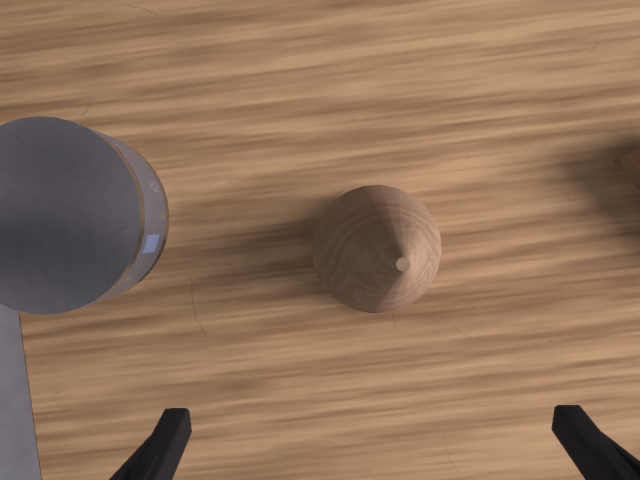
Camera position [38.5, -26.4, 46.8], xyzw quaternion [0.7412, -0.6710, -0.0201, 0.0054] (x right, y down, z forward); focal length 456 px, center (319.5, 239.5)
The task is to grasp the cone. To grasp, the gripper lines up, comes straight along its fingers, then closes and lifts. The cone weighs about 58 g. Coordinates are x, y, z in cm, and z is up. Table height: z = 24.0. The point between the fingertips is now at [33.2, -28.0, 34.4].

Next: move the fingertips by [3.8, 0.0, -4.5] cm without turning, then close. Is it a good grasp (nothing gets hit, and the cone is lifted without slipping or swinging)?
Yes

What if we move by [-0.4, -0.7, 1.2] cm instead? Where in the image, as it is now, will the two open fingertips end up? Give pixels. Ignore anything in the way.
[201, 458] and [601, 456]

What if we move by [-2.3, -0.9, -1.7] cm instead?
[229, 471] and [545, 469]
